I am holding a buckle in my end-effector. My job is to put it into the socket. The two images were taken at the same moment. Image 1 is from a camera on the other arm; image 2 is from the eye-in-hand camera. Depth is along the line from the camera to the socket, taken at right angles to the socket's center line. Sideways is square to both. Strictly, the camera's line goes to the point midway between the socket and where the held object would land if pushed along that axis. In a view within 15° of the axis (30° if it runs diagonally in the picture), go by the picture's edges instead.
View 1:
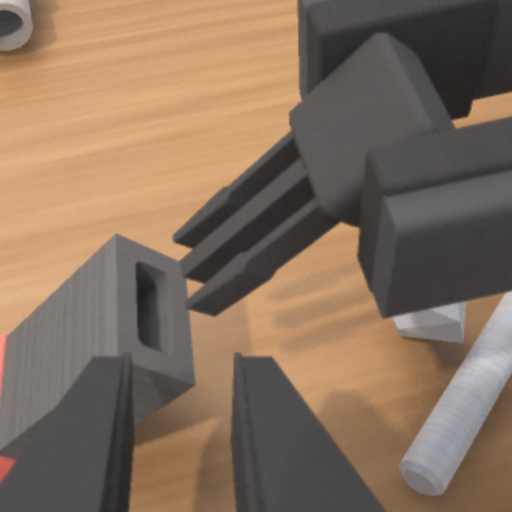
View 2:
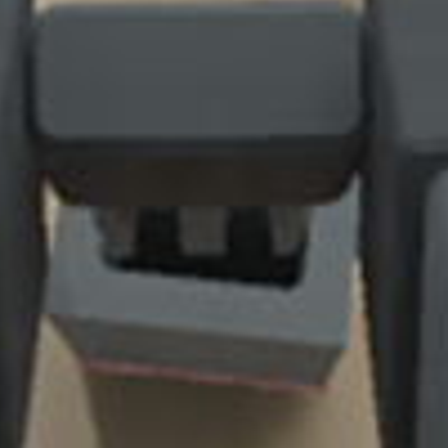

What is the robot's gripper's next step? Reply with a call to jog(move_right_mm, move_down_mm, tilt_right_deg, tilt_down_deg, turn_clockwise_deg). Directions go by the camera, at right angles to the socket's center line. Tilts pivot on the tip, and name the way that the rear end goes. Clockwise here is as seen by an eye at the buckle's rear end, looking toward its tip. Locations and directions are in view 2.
jog(0.0, 0.0, 0, 0, 7)
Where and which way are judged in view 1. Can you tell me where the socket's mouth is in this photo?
(154, 306)
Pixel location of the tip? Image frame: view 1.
(193, 275)
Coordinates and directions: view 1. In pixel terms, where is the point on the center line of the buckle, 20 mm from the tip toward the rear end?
(275, 207)
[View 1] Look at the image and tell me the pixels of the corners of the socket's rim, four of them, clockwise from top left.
(135, 258), (169, 273), (174, 357), (137, 343)
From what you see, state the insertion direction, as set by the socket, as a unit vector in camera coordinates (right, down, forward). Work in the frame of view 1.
[-0.62, 0.55, 0.56]
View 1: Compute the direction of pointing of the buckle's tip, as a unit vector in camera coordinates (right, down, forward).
[-0.62, 0.55, 0.56]
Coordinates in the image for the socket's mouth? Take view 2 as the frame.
(205, 236)
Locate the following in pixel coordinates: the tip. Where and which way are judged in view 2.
(203, 215)
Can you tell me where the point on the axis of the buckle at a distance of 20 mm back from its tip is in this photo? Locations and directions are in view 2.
(202, 168)
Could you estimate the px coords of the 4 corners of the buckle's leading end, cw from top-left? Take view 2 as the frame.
(112, 178), (293, 176), (295, 253), (111, 255)
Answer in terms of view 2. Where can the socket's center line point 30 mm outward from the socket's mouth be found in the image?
(200, 170)
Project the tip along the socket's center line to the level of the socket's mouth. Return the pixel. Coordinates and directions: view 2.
(205, 237)
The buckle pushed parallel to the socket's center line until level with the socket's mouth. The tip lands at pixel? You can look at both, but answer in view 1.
(154, 306)
